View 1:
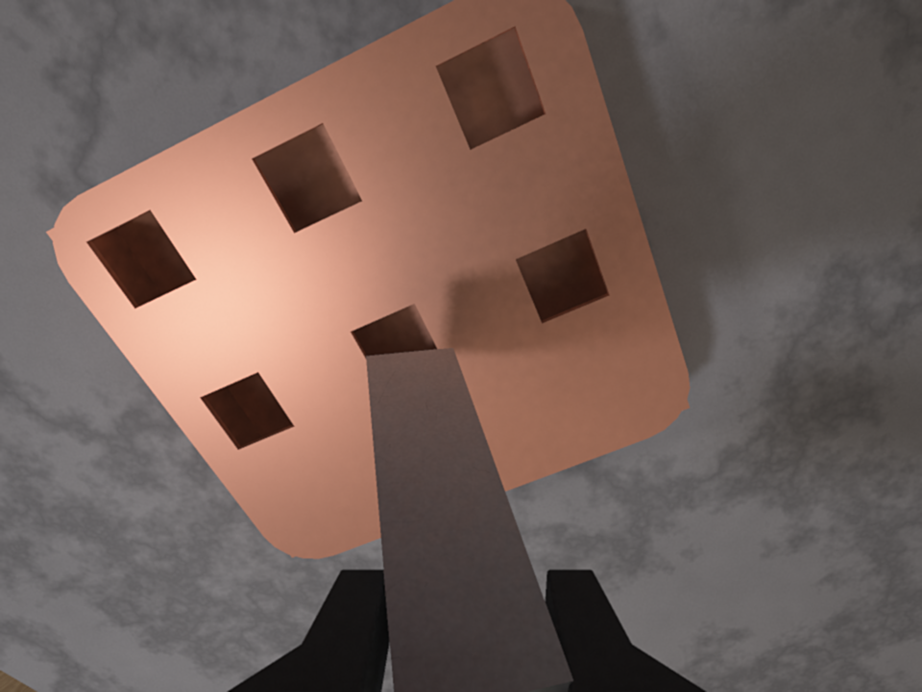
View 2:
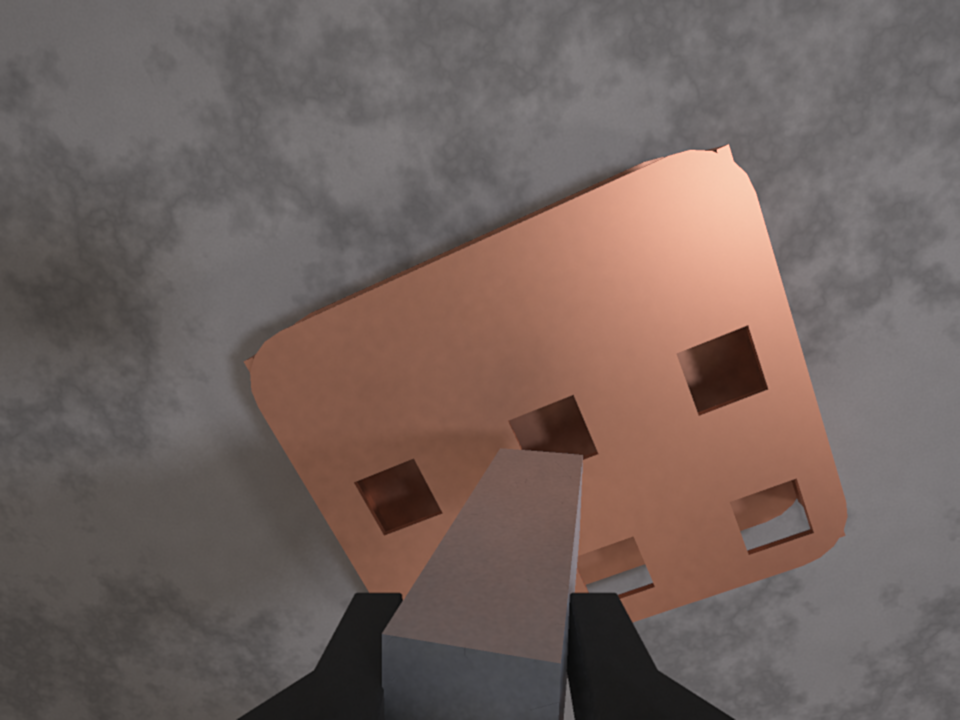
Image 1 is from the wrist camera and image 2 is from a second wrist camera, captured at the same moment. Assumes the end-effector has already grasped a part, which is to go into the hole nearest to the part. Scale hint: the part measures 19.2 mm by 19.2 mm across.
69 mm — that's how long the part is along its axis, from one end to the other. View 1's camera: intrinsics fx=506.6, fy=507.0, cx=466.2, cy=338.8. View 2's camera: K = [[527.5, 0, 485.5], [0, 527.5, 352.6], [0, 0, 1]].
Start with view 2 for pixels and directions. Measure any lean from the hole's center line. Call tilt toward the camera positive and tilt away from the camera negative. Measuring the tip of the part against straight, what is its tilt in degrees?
-11.4°
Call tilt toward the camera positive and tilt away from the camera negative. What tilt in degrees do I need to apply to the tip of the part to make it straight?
+11.4°
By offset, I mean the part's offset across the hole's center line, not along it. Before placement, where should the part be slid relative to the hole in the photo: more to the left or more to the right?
It should be slid more to the right.
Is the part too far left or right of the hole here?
left
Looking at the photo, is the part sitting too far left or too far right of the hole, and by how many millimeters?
Too far left, 6 mm
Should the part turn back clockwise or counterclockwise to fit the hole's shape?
counterclockwise
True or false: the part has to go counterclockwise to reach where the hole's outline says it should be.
True.
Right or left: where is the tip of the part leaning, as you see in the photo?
right
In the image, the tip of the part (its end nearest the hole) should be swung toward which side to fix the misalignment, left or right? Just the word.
left
